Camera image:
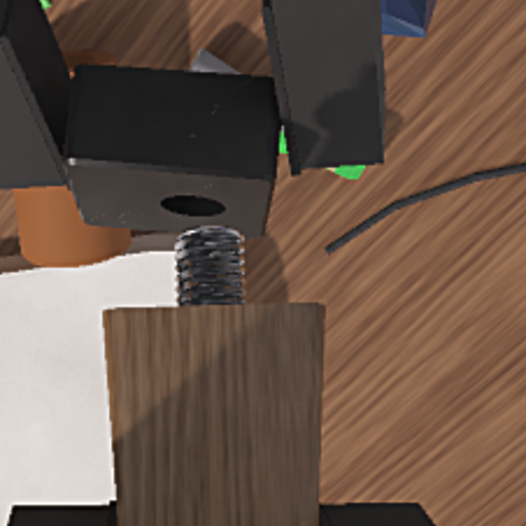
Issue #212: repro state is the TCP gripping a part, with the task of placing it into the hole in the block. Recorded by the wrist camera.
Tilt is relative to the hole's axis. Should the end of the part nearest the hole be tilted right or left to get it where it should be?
right
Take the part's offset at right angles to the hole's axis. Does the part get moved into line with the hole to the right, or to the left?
left
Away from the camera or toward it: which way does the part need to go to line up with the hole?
away
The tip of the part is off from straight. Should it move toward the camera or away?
toward
